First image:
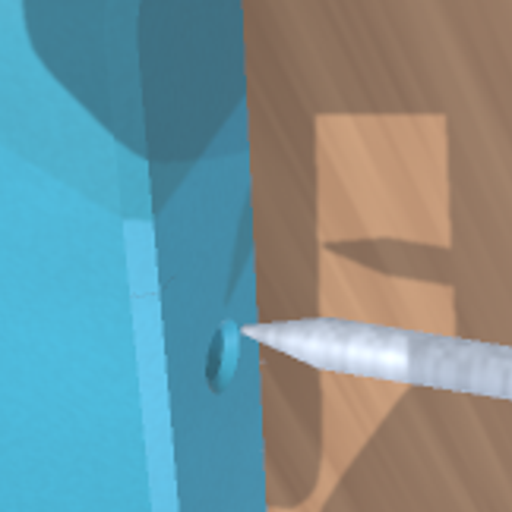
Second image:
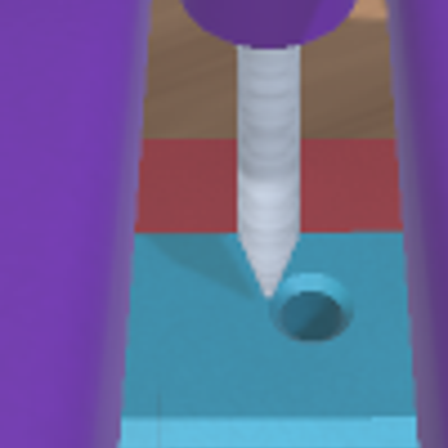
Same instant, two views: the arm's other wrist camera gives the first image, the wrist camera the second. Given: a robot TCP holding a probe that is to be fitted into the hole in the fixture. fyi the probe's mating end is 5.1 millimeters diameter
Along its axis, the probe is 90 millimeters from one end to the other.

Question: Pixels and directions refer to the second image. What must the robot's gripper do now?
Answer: Shift the probe 0.4 cm to the right. Then guide it straight in.
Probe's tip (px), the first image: [242, 329]
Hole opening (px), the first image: [223, 356]
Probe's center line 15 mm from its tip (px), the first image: [402, 355]
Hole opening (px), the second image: [311, 307]
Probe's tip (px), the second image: [268, 294]
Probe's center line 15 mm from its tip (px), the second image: [268, 168]
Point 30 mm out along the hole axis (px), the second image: [313, 51]
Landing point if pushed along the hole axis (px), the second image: [268, 311]
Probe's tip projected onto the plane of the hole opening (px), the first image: [219, 325]
